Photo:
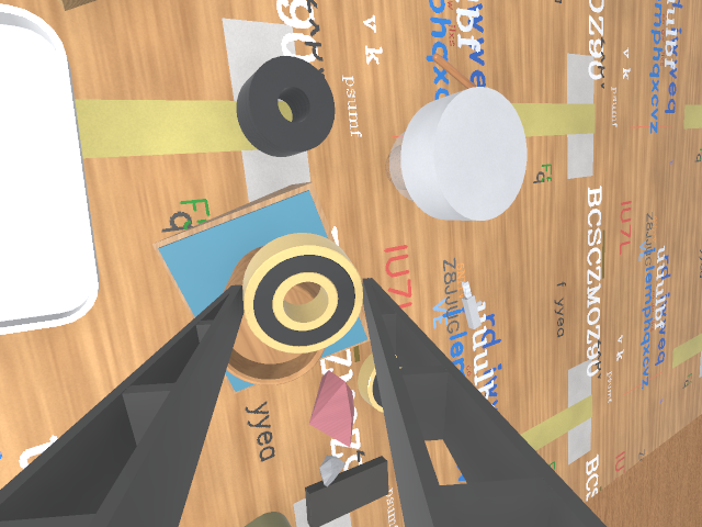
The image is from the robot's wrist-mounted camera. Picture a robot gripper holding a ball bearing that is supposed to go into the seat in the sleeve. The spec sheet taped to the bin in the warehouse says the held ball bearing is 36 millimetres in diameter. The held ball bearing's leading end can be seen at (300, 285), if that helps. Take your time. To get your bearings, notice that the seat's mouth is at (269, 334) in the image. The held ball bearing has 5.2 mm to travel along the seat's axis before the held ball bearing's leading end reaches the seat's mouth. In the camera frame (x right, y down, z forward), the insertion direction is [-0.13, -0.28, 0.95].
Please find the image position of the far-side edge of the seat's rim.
(267, 380)

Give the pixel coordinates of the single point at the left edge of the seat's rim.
(215, 333)

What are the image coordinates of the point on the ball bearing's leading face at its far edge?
(296, 334)

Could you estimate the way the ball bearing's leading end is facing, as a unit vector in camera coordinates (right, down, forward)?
[-0.26, -0.38, 0.89]

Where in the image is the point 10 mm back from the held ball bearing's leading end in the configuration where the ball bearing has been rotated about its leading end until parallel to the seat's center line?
(300, 297)

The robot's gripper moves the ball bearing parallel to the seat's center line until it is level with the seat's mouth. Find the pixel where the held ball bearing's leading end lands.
(299, 280)

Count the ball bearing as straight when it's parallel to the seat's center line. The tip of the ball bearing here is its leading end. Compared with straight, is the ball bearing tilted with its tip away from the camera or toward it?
It's tilted with its tip toward the camera.

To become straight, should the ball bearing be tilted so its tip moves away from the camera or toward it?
It should be tilted so its tip moves away from the camera.

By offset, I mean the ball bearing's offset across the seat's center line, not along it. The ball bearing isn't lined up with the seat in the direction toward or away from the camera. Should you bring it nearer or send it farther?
Farther

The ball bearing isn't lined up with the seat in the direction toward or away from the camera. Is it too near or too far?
Too near

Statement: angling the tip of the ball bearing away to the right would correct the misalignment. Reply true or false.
true

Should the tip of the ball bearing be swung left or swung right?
It should be swung right.
